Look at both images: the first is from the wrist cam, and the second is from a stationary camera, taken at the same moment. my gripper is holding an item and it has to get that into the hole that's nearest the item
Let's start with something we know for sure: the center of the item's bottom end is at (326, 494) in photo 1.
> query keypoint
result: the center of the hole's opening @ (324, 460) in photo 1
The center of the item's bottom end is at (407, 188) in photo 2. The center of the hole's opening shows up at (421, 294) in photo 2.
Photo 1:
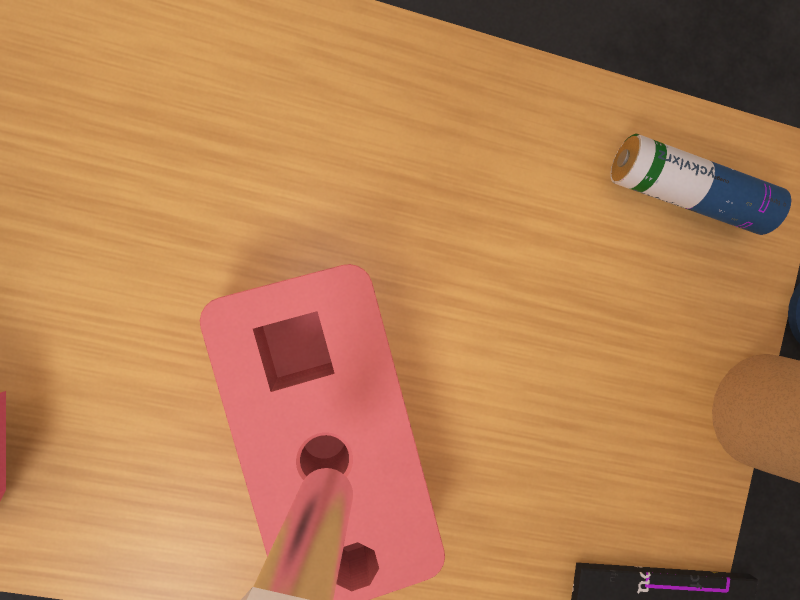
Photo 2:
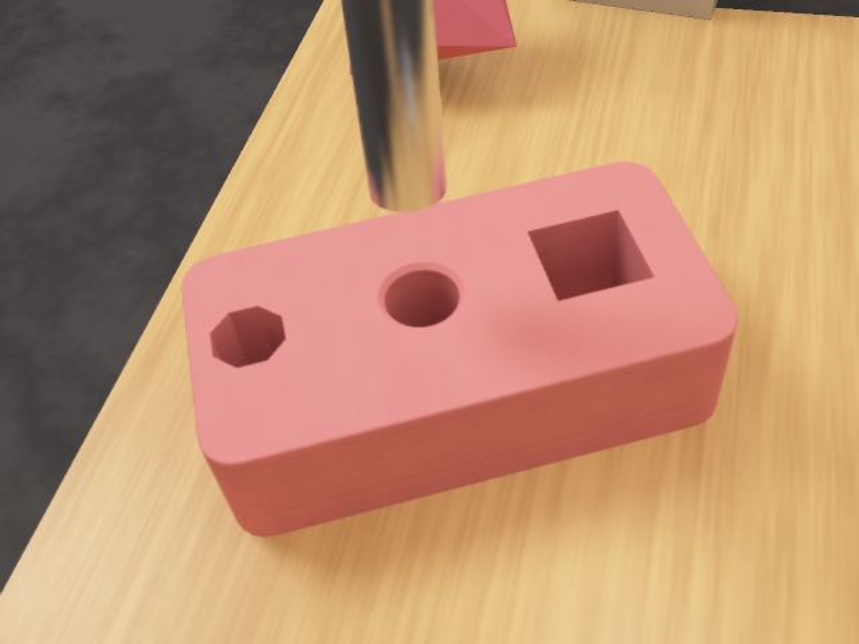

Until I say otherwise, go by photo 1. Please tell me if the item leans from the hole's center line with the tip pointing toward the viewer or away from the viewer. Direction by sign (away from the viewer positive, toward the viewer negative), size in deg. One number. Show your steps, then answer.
Tip at (326, 494)
50 mm back along its center line: (295, 588)
If it were straight, that would be at (327, 588)
The difference has a component of 1.9 px toward the viewer
At about 4.89 px/mm, that's 1.9 / 4.89 = 0.4 mm
Its rear end leans asin(0.4 / 50) = 0° that way
Answer: 0
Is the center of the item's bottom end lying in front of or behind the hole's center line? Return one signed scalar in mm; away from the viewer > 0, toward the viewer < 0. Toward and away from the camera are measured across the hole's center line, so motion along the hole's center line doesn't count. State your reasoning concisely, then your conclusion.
Photo 1: tip at (326, 494), hole at (324, 460)
Photo 2: tip at (407, 188), hole at (421, 294)
Let g be the gap along the axis, d the offset away from photo 1's camera, and s the offset to the right in photo 1
s ≈ 0.3 mm
In photo 1 it looks 9.6 mm out along the axis: 0.3 g + 0.95 d = 9.6
In photo 2 it looks 21.2 mm out along the axis: 0.66 g + 0.09 d - 0.75 s = 21.2
Solving: g = 32.5 mm, d = -0.2 mm
Answer: -0.2
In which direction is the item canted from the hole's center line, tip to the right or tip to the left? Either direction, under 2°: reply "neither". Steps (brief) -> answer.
Tip at (326, 494)
50 mm back along its center line: (295, 588)
If it were straight, that would be at (327, 588)
The difference has a component of 32.4 px to the left
At about 5.06 px/mm, that's 32.4 / 5.06 = 6.4 mm
Its rear end leans asin(6.4 / 50) = 7° that way, so its tip points to the right
Answer: Right
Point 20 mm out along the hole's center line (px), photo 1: (325, 480)
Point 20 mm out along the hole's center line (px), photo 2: (412, 231)
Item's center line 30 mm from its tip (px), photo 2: (392, 49)
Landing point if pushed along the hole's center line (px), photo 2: (422, 295)
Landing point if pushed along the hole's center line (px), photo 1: (325, 459)
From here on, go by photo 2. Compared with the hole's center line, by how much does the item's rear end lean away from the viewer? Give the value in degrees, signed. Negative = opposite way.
7
